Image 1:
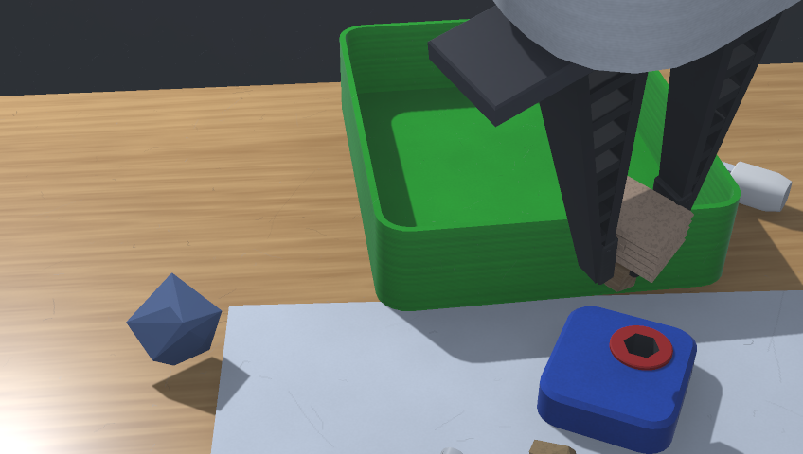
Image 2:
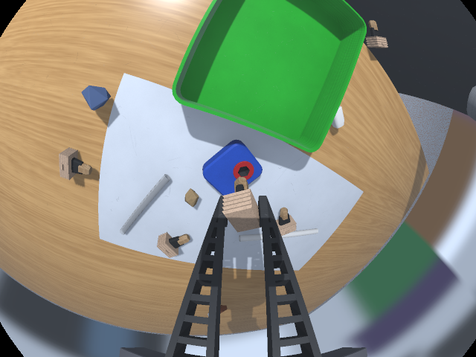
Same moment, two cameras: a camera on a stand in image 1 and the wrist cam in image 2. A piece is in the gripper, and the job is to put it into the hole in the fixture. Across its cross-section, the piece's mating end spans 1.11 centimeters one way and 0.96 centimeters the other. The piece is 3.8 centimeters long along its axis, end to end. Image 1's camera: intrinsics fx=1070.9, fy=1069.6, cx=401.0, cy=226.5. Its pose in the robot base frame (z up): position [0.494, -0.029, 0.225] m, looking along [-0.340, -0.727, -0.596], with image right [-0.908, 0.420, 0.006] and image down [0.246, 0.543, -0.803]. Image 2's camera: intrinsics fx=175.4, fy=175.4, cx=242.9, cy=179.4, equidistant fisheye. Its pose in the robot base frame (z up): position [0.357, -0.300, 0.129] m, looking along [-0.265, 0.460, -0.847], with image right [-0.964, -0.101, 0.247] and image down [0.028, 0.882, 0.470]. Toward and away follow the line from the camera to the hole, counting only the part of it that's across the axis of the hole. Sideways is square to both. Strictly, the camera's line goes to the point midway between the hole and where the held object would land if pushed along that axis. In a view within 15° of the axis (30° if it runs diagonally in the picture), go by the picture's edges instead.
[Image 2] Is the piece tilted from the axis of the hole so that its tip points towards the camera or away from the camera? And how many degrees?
towards, 9.3°
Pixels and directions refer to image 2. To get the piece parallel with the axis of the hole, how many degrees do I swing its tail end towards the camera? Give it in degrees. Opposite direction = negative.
9.3
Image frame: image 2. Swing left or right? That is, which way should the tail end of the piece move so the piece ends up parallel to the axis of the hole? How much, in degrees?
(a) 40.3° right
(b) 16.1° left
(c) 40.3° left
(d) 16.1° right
d
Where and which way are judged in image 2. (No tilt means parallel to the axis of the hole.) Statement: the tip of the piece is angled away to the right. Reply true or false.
true
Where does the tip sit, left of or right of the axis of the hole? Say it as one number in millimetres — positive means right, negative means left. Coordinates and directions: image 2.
-5.7
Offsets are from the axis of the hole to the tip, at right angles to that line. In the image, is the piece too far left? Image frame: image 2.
Yes
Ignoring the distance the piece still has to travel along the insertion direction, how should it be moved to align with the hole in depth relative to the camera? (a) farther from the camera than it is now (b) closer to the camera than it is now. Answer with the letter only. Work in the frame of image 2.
a
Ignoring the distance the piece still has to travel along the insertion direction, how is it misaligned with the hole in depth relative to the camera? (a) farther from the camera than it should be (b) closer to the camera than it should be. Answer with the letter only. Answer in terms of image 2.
b
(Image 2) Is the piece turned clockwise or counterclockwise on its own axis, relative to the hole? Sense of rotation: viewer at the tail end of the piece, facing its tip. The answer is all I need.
clockwise
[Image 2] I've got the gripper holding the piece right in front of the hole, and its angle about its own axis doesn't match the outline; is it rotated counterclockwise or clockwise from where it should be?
It's rotated 15.8° clockwise from where it should be.
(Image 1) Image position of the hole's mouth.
[641, 345]
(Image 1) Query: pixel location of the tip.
[617, 280]
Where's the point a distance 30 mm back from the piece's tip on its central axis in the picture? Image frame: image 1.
[632, 226]
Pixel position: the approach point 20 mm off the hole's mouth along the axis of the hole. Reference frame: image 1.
[650, 299]
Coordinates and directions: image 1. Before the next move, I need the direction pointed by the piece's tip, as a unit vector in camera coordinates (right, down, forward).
[0.02, 0.57, 0.82]
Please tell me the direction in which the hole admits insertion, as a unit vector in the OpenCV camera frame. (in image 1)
[-0.01, 0.80, 0.60]
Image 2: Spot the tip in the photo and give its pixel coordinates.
[241, 180]
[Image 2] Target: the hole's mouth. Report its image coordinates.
[243, 171]
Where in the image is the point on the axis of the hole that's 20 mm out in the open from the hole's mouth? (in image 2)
[249, 181]
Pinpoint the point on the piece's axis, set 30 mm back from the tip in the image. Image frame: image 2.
[243, 211]
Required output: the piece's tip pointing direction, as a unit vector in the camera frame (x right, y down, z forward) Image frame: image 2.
[-0.05, -0.69, 0.72]
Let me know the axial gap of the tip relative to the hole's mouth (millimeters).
26.9 mm
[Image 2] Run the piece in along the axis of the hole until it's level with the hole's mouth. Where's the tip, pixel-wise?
[234, 166]
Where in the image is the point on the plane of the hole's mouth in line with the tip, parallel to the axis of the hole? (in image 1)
[607, 343]
